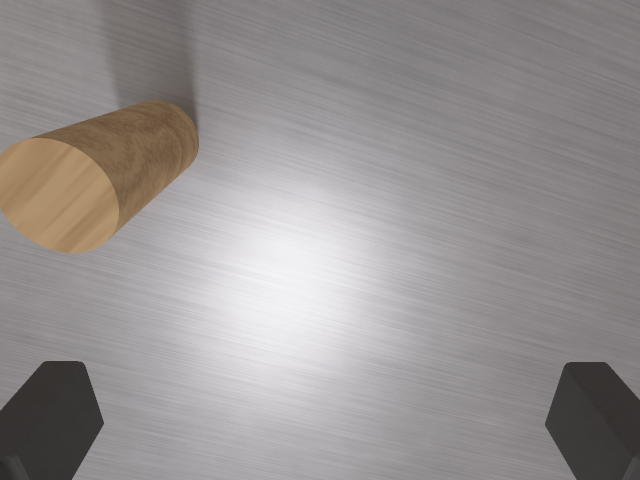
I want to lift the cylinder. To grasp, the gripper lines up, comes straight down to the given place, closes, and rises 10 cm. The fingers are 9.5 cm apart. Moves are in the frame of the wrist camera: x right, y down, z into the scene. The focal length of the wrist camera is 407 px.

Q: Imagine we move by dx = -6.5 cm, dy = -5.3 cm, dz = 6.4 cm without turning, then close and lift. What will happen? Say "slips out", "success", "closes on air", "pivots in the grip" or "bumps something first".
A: success

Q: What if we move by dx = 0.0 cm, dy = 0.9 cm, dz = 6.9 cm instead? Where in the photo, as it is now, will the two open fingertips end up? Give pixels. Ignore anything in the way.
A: (196, 348) and (447, 348)

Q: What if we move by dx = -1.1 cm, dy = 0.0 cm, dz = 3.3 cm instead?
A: (122, 350) and (449, 350)
